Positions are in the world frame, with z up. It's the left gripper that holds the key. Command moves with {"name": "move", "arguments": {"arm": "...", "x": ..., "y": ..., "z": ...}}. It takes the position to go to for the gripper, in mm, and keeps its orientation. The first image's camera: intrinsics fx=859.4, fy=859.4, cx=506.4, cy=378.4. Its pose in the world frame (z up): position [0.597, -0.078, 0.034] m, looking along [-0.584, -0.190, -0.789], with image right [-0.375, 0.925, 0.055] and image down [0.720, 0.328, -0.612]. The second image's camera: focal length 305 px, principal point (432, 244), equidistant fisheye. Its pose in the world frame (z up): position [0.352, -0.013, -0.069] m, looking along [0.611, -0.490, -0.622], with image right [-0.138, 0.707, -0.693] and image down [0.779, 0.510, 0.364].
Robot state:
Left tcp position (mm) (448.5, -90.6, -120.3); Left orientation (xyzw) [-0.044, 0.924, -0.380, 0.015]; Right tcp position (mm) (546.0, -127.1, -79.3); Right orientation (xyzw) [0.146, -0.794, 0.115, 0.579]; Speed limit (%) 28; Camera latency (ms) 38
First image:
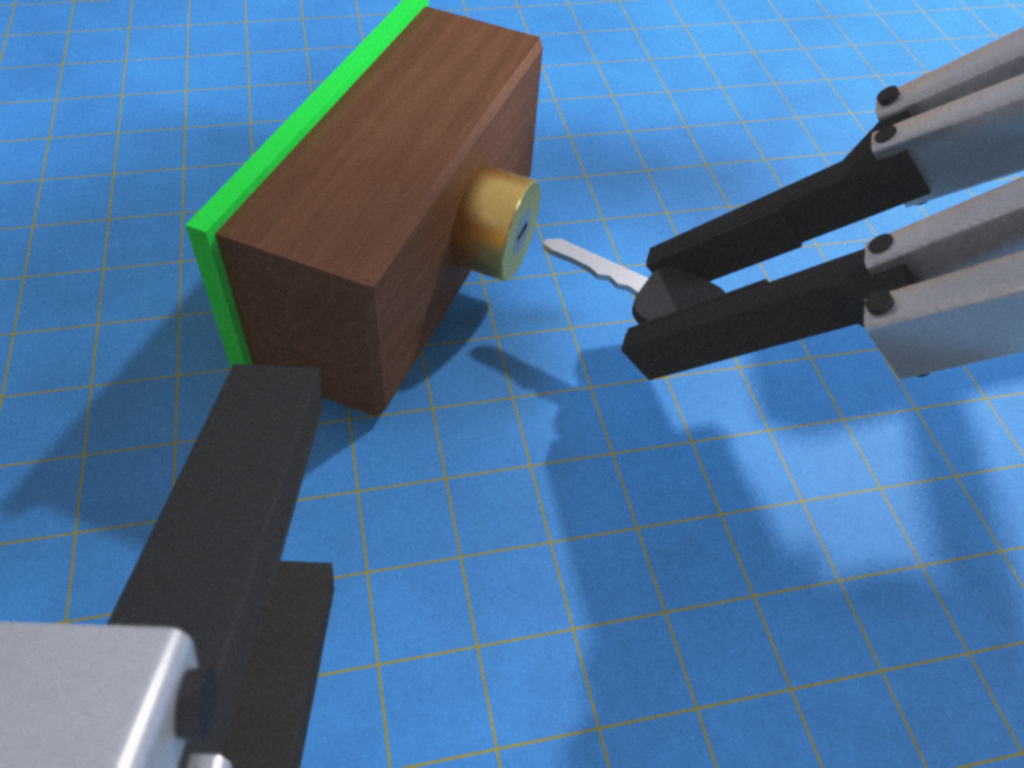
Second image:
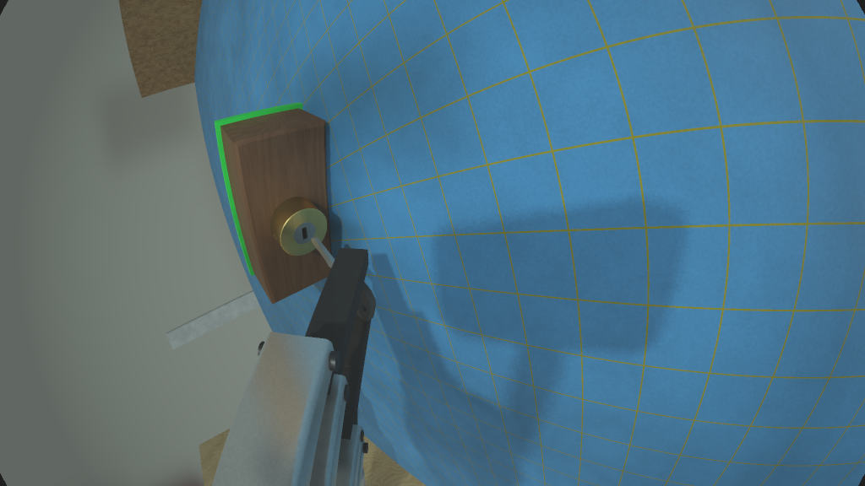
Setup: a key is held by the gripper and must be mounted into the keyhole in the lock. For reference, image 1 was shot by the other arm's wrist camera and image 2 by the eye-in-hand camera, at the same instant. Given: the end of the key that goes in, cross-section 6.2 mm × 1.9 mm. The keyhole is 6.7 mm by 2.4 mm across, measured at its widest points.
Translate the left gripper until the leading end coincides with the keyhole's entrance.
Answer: {"name": "move", "arguments": {"arm": "left", "x": 448.4, "y": -96.9, "z": -118.9}}

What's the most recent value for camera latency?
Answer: 38 ms

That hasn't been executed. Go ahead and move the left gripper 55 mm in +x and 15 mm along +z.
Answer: {"name": "move", "arguments": {"arm": "left", "x": 503.5, "y": -90.6, "z": -105.3}}
